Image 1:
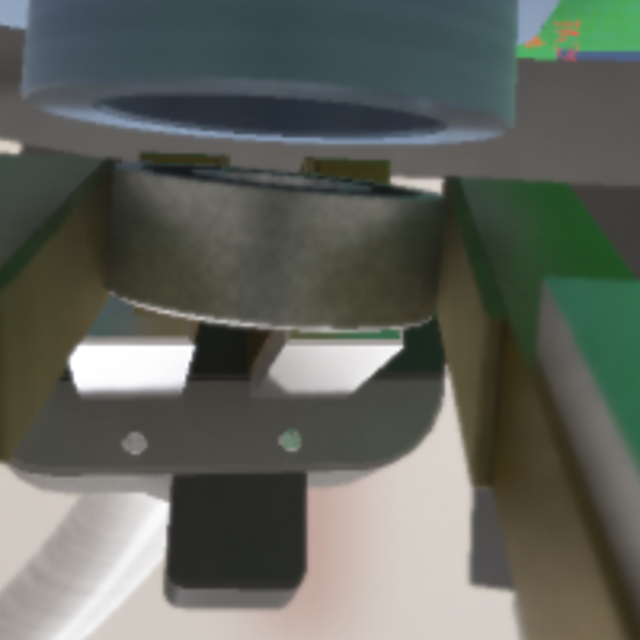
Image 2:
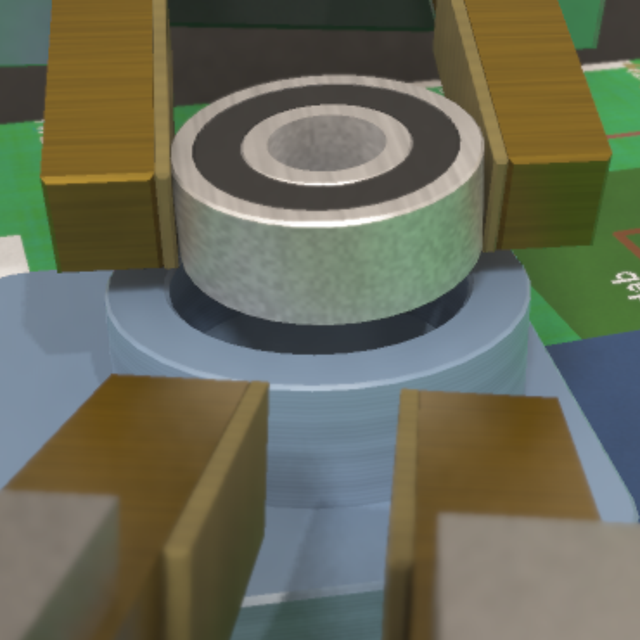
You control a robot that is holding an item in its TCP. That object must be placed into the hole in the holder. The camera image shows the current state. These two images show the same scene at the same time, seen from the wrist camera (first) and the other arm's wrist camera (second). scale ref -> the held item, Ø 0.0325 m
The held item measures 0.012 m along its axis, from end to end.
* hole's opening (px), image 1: (271, 119)
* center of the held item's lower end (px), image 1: (282, 179)
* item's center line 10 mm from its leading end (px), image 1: (272, 280)
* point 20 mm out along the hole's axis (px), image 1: (258, 327)
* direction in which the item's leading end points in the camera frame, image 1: [0.10, -1.00, -0.01]
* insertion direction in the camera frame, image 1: [0.05, -0.99, 0.11]
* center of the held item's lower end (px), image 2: (332, 237)
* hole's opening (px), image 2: (319, 278)
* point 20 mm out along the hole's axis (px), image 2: (316, 106)
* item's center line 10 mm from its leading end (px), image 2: (327, 155)
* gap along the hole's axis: 5.7 mm
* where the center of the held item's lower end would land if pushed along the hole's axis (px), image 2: (333, 284)
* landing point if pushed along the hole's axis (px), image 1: (285, 122)

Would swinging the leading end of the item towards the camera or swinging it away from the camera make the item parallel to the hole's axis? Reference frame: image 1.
away

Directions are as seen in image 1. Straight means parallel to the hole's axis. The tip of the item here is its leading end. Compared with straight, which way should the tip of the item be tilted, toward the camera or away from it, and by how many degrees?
Away from the camera, 7°

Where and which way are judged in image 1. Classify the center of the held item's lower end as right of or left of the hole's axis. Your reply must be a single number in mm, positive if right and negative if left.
1.4

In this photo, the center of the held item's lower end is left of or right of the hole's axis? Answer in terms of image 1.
right

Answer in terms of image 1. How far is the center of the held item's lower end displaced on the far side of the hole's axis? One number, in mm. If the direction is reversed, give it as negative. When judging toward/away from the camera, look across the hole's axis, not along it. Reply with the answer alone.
1.7

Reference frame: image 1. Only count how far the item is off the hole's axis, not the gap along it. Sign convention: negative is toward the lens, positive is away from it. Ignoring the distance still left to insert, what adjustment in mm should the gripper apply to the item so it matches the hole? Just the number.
-1.7

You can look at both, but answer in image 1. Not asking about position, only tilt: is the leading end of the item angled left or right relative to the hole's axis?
right
